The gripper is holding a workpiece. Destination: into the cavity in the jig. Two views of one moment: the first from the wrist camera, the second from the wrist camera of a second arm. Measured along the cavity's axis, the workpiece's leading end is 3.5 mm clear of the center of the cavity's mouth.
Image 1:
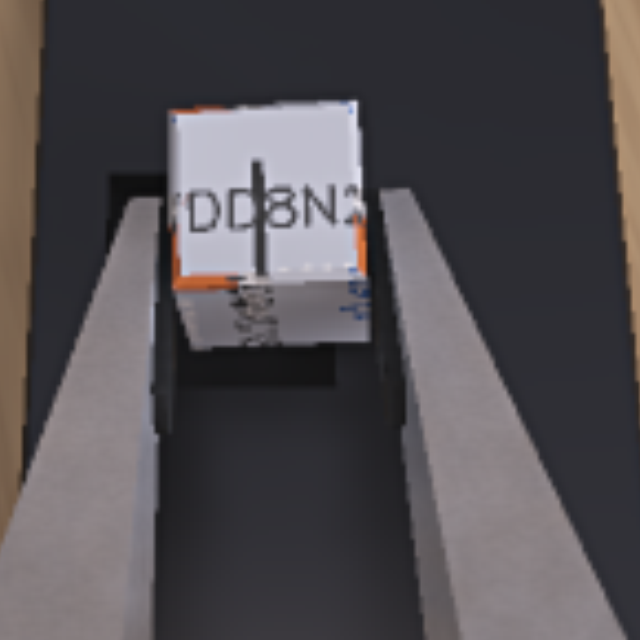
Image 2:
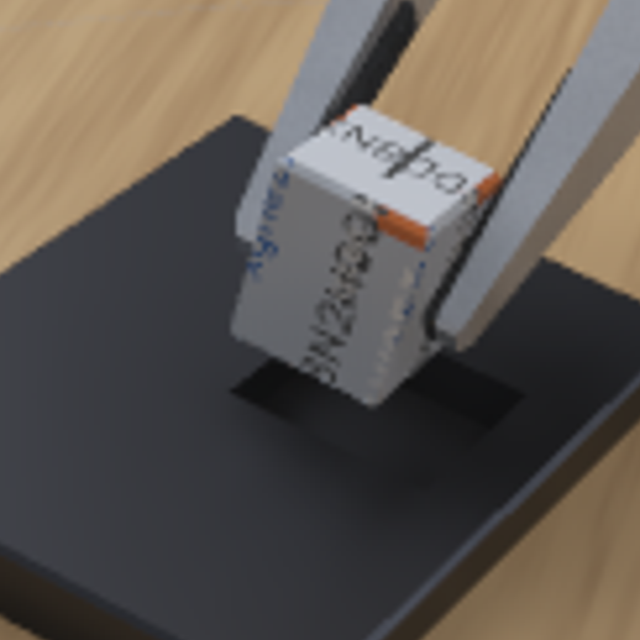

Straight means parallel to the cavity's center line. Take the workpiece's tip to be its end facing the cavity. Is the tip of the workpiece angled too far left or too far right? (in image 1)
Too far right
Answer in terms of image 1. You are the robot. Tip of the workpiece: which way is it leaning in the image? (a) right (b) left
a
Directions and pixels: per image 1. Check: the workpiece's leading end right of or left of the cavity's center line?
Right
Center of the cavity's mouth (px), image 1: [219, 277]
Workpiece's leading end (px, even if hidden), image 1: [276, 264]
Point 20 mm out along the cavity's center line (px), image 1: [212, 206]
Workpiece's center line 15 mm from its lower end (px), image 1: [269, 213]
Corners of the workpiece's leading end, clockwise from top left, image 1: [198, 195], [350, 188], [359, 335], [201, 342]
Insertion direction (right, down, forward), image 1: [0.05, 0.40, 0.91]
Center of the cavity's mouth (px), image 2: [380, 393]
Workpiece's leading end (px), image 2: [338, 342]
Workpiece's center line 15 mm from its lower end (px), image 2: [375, 220]
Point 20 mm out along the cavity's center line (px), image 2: [423, 229]
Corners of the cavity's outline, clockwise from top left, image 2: [227, 392], [338, 303], [528, 395], [424, 490]
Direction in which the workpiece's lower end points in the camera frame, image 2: [-0.21, 0.74, 0.64]
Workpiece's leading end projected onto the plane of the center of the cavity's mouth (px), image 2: [331, 370]
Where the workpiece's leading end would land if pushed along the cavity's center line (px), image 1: [277, 275]
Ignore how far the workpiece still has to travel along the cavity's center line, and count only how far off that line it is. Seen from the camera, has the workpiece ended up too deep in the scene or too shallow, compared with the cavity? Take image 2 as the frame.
Too deep
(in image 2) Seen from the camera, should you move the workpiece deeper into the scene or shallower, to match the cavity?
Shallower
